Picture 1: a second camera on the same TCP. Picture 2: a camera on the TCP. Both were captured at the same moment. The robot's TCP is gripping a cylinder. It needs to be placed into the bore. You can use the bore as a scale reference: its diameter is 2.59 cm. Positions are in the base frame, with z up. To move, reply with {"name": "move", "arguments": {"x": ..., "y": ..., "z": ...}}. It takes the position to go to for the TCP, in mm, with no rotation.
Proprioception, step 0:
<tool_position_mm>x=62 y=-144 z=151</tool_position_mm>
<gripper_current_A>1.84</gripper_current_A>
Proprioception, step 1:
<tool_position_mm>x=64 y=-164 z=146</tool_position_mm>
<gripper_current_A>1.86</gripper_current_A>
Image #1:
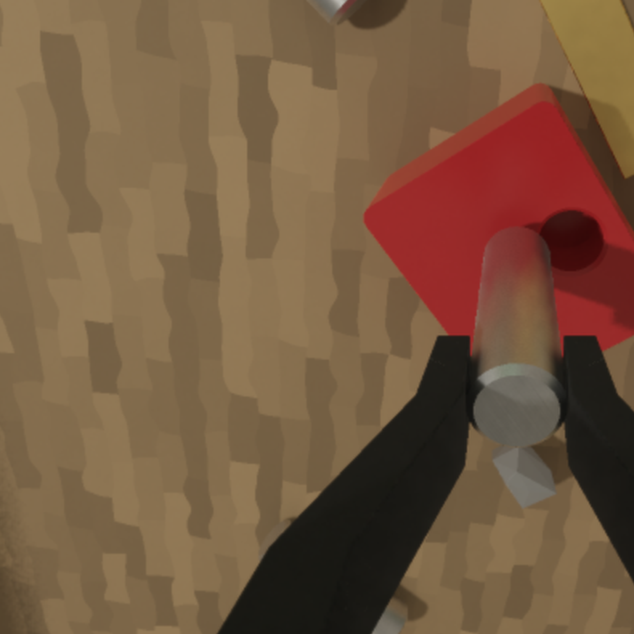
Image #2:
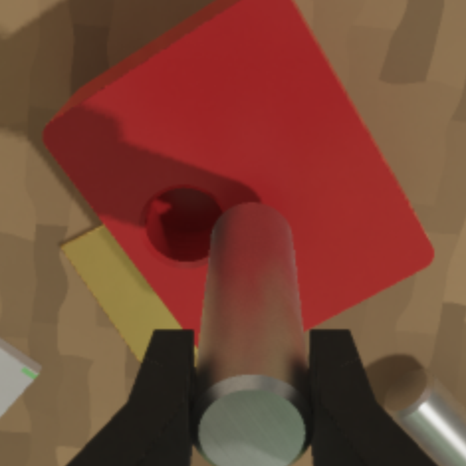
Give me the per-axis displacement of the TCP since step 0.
x=2 y=-20 z=-5
